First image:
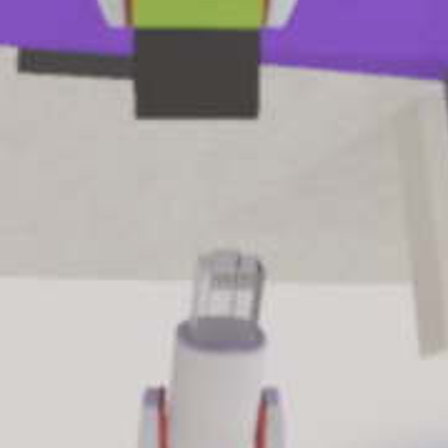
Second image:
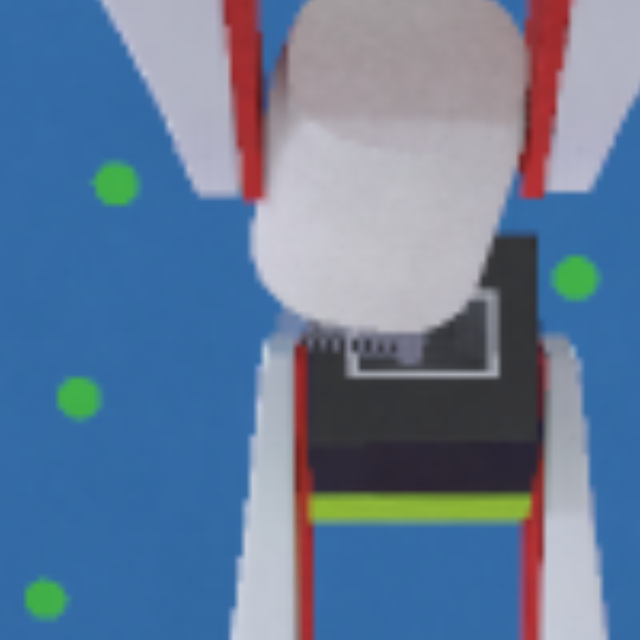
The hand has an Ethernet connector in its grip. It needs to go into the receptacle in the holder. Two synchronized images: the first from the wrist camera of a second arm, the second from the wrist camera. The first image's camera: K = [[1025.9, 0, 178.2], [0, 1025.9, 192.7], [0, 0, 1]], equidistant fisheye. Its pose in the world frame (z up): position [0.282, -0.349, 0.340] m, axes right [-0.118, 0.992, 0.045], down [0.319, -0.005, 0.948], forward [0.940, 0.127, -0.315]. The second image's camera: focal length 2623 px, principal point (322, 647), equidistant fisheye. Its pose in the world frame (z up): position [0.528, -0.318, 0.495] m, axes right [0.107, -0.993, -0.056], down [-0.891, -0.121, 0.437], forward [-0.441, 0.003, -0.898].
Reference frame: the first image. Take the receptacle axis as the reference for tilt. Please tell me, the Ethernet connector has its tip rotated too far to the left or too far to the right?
Too far to the right.

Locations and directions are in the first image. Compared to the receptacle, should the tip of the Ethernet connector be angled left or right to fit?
Left.

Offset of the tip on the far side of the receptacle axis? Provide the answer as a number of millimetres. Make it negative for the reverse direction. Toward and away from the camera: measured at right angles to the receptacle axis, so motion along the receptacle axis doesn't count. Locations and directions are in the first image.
-9

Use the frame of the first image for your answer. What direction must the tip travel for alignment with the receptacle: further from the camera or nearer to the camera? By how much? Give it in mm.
further, 9 mm

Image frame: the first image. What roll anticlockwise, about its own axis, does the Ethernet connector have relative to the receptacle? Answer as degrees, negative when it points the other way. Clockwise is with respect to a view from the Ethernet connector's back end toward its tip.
-8

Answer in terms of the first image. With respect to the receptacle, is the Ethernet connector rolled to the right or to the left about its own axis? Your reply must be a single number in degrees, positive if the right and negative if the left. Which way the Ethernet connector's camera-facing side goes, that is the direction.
8

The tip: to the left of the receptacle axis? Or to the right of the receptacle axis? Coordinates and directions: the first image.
right

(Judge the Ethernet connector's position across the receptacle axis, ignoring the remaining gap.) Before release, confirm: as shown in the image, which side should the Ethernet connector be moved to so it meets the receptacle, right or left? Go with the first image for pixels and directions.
Left

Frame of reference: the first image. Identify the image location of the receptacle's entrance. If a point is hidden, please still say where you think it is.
(195, 102)

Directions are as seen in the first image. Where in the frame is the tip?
(231, 261)

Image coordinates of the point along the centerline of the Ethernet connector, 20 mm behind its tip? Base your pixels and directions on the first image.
(219, 355)

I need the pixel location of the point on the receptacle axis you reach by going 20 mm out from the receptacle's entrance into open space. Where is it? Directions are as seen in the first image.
(195, 204)

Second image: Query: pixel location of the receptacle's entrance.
(423, 334)

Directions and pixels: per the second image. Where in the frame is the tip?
(352, 317)

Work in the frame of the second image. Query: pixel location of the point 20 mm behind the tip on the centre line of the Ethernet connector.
(374, 215)

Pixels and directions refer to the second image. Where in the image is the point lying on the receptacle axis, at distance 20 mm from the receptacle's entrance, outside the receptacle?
(428, 247)

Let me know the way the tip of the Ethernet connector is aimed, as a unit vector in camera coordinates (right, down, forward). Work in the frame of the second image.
[-0.07, 0.26, 0.96]

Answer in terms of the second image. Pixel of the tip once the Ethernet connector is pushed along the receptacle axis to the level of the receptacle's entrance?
(353, 430)

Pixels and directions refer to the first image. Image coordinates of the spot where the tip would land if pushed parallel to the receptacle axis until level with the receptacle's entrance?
(234, 118)
